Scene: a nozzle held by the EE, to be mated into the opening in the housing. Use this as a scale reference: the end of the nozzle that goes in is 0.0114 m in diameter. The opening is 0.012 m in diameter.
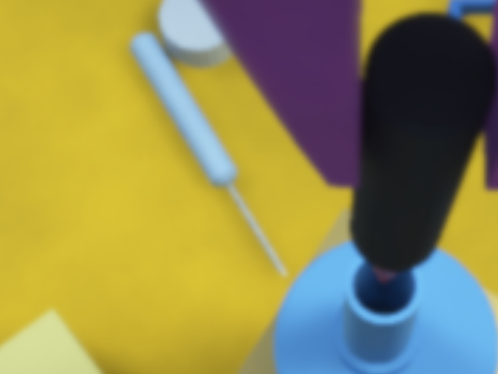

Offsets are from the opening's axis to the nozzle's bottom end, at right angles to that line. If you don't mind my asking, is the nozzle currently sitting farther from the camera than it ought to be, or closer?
closer

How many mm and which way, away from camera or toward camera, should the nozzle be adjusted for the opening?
1.4 mm away from the camera.

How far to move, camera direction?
1.4 mm away from the camera.

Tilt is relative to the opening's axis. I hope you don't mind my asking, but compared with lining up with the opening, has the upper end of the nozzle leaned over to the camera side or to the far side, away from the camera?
Camera side

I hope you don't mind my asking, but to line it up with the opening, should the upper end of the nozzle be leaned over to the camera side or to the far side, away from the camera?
Far side

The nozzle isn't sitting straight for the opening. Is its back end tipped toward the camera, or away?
Toward
